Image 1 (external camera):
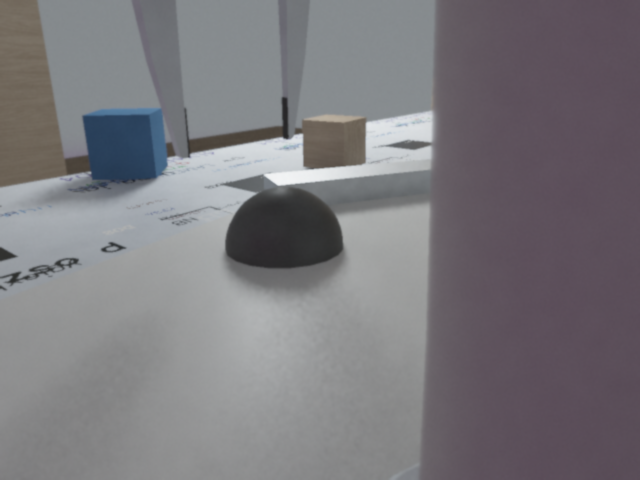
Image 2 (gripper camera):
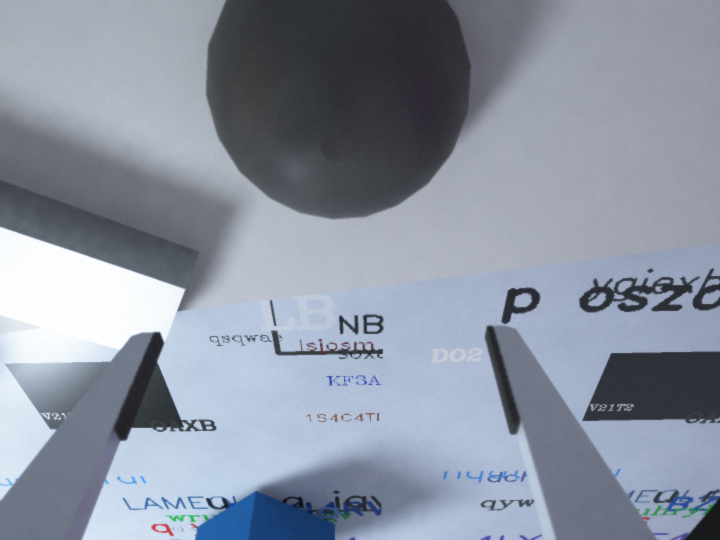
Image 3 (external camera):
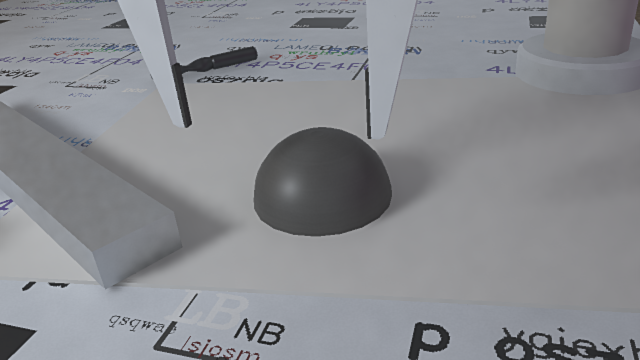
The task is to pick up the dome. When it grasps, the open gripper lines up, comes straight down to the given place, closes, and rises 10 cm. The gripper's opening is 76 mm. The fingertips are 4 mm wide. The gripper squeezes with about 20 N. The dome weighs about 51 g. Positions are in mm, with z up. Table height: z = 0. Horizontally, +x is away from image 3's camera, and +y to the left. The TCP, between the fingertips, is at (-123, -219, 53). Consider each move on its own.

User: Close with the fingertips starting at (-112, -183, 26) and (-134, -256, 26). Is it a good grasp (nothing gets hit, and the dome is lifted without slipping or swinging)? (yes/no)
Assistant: no

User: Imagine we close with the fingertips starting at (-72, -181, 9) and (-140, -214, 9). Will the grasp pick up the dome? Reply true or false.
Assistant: false
